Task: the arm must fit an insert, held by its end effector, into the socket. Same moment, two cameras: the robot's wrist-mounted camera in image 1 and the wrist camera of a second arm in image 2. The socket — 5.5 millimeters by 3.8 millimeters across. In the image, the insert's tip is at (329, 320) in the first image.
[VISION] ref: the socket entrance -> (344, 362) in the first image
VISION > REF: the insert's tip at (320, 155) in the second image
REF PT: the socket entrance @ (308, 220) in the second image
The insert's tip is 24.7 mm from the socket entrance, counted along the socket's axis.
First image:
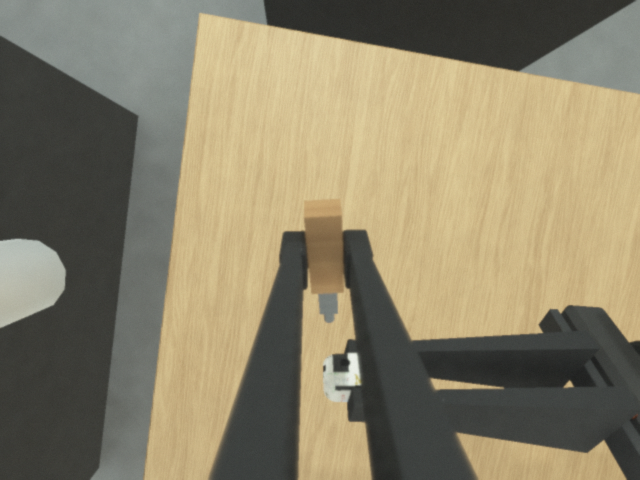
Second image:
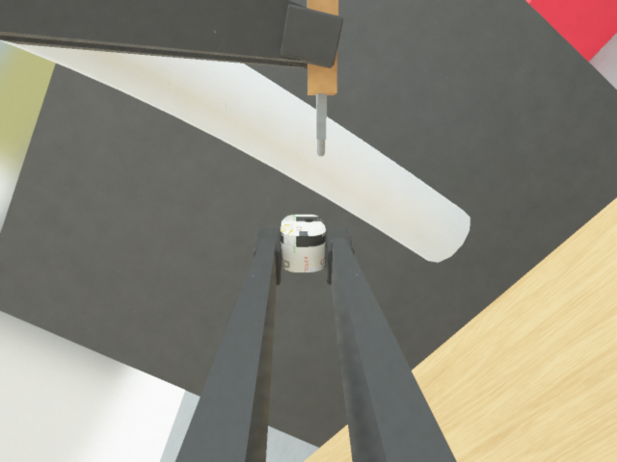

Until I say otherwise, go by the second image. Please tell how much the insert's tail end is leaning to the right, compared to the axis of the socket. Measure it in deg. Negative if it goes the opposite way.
0
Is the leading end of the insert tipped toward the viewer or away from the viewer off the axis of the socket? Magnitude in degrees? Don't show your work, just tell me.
toward, 2 degrees
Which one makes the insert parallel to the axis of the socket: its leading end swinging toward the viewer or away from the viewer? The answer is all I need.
away
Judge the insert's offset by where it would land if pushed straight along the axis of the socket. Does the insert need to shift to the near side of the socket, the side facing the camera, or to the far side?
near
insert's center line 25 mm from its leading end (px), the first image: (327, 280)
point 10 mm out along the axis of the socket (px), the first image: (345, 349)
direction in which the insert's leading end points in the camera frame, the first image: [0.05, 0.78, 0.63]
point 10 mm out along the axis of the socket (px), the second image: (308, 196)
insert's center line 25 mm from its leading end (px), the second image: (321, 88)
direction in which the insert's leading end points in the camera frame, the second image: [0.00, 0.96, 0.28]
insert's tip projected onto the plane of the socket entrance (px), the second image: (320, 215)
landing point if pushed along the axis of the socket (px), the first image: (329, 353)
